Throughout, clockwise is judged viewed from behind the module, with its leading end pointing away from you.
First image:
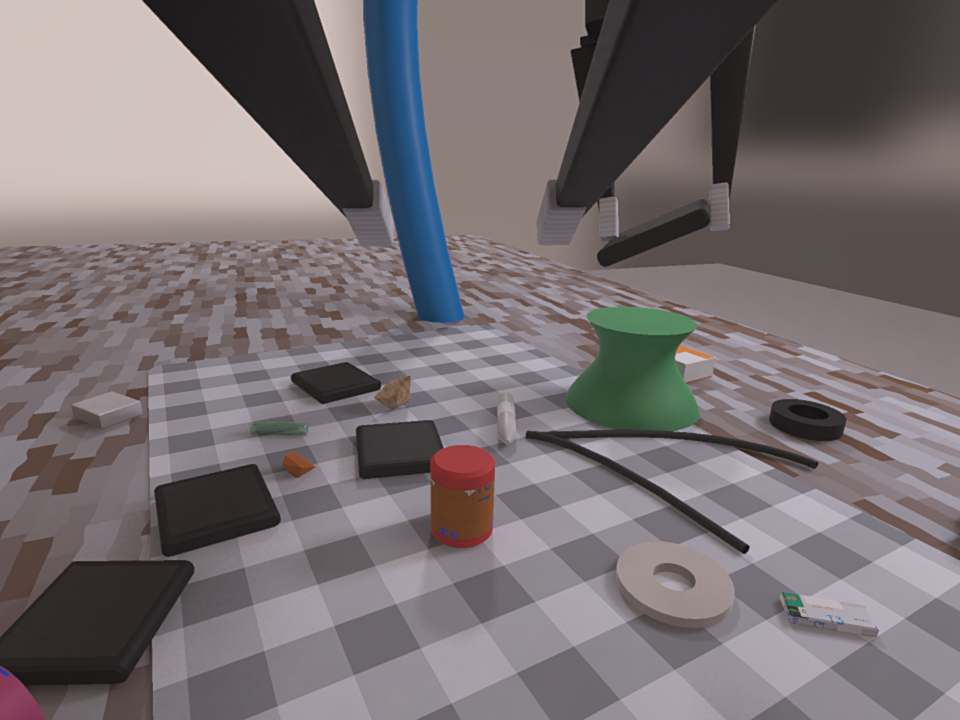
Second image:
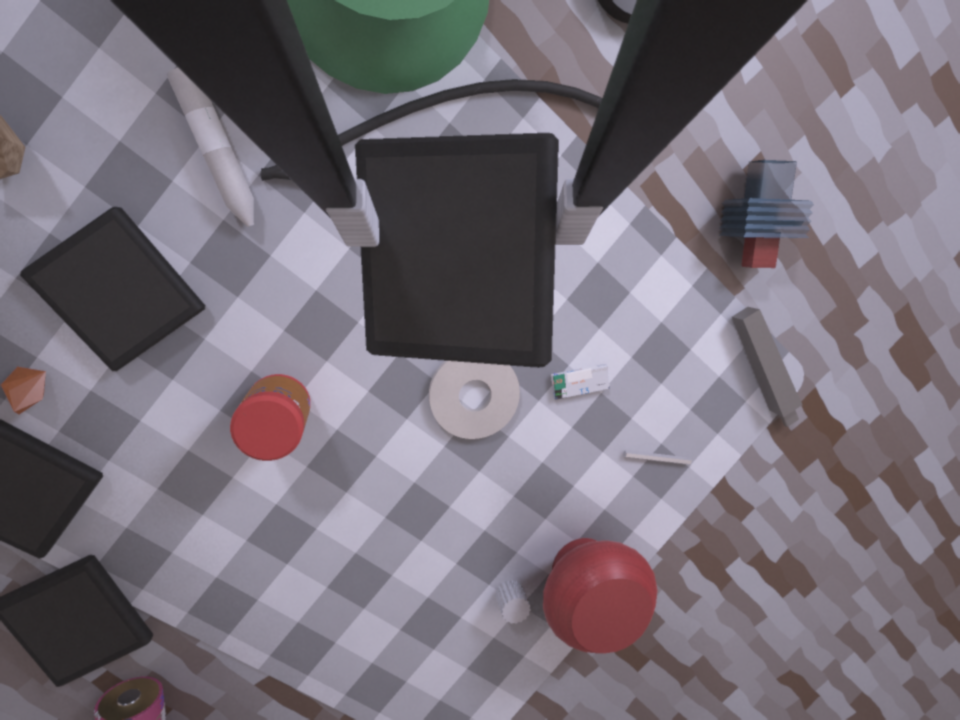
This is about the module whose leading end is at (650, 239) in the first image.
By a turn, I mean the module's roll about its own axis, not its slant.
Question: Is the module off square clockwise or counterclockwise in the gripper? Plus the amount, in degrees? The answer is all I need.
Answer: Clockwise, 18 deg
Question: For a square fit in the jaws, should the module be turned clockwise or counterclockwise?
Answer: Counterclockwise
